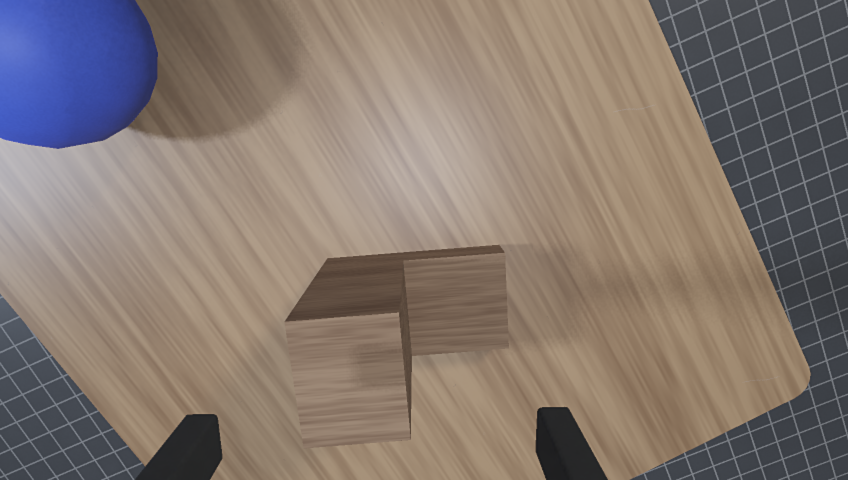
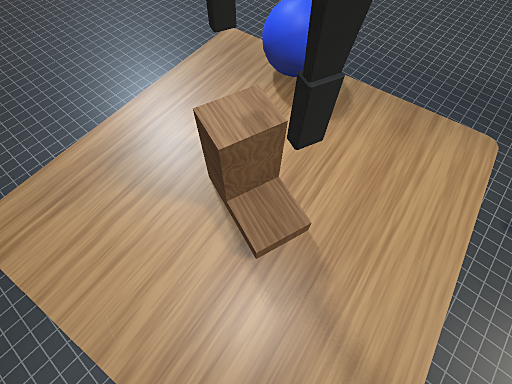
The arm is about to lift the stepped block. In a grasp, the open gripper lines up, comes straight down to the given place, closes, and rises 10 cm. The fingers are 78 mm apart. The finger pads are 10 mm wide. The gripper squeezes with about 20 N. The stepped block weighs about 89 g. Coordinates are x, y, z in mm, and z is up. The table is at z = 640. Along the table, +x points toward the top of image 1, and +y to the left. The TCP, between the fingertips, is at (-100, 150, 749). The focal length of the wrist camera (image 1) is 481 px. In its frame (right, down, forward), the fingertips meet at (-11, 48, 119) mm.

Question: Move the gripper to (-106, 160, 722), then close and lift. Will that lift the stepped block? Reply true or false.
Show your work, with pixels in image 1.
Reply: Open fingertips: (224, 396) and (480, 391)
Their height above the table: 82 mm
Way in: clear.
Between the pads: nothing. They close 7 mm short of it.
Answer: false

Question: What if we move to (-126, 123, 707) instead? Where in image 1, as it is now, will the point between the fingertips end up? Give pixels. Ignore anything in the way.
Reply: (468, 424)

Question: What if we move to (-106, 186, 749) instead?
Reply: (236, 455)

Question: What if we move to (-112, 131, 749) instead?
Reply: (455, 472)
